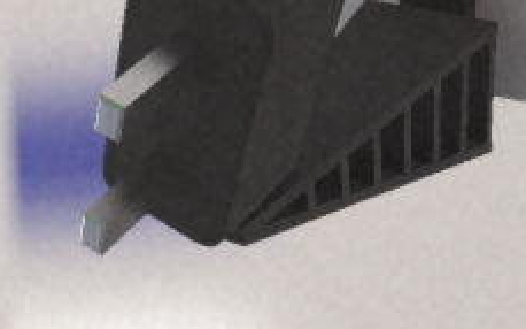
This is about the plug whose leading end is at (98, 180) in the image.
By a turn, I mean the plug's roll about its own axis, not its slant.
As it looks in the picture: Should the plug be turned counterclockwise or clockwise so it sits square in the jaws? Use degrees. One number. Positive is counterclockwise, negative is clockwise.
17.1
